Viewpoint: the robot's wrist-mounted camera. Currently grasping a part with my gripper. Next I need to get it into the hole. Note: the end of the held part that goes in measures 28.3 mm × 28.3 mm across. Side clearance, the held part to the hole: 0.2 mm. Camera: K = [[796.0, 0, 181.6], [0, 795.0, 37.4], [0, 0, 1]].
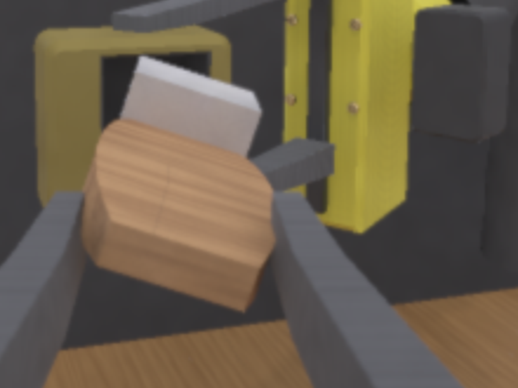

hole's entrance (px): (156, 109)
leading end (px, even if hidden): (178, 127)
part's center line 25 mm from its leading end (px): (178, 156)
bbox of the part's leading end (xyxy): [109, 58, 248, 194]
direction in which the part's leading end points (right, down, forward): [0.00, -0.14, 0.99]
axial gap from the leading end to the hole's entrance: 21 mm
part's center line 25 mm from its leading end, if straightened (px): (211, 154)
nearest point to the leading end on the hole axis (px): (178, 127)
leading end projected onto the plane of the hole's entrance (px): (156, 109)
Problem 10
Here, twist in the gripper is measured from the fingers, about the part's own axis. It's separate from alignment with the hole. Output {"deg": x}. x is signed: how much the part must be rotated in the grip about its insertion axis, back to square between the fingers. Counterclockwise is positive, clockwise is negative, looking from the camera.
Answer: {"deg": 18}
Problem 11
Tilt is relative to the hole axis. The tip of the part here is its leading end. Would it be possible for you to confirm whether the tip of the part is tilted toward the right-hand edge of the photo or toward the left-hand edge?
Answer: It is tilted toward the right-hand edge.
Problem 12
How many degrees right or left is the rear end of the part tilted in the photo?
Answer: 16° left.
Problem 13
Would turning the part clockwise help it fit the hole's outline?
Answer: No.
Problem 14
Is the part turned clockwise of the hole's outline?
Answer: Yes.
